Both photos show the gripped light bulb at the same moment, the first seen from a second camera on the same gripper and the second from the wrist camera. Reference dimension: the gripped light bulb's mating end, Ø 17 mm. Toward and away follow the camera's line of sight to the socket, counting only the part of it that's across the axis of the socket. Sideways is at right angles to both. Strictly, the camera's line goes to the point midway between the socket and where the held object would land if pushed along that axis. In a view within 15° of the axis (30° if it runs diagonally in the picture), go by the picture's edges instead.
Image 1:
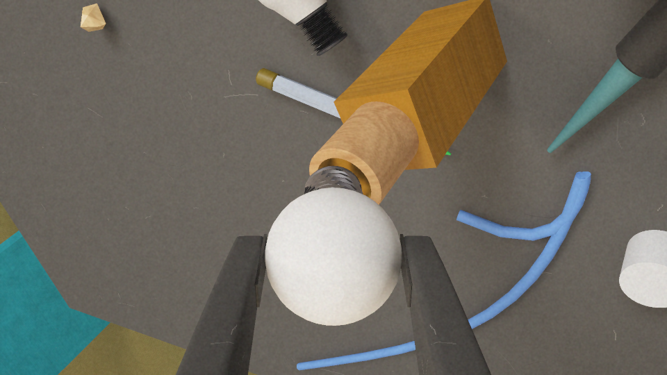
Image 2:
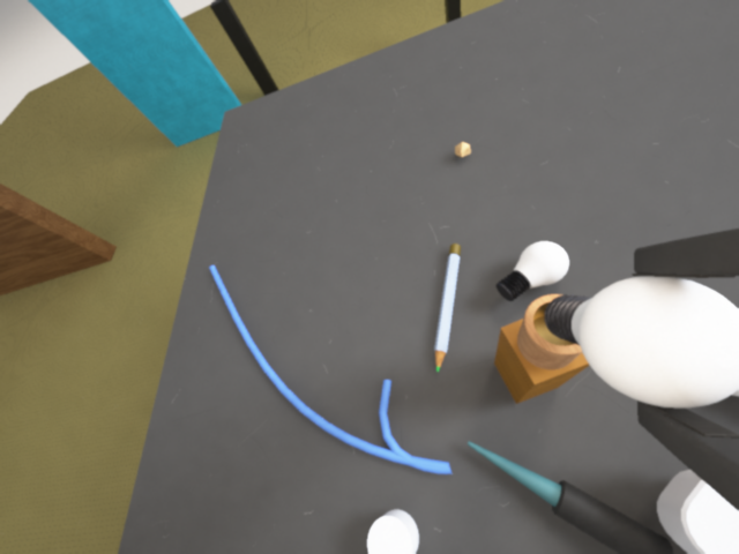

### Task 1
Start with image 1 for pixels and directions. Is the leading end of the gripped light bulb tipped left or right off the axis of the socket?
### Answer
Left
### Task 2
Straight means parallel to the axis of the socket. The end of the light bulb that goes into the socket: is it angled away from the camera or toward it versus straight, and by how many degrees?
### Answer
Away from the camera, 29.7°
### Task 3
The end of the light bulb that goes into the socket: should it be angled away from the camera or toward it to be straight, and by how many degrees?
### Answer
Toward the camera, 29.7°
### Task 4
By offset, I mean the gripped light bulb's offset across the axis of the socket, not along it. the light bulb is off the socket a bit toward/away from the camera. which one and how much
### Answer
toward, 0.7 mm
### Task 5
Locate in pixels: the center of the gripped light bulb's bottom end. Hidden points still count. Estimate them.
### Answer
(333, 191)
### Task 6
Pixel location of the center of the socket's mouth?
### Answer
(343, 183)
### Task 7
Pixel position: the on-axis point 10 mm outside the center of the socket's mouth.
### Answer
(327, 203)
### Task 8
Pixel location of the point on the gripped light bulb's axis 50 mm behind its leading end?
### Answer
(333, 287)
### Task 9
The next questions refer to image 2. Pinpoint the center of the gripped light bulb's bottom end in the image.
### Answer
(565, 316)
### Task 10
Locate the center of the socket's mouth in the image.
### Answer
(559, 322)
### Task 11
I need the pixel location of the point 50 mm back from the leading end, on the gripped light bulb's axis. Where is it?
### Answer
(713, 353)
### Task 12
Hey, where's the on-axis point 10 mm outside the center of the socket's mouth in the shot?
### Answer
(565, 313)
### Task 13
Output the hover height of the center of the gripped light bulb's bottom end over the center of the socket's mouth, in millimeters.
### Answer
5.6 mm
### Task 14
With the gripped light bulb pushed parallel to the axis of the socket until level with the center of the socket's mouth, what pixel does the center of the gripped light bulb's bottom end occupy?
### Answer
(562, 321)
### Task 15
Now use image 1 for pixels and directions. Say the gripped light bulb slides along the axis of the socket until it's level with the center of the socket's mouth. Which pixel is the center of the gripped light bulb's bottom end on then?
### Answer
(342, 180)
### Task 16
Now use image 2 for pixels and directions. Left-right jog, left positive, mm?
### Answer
1.1 mm
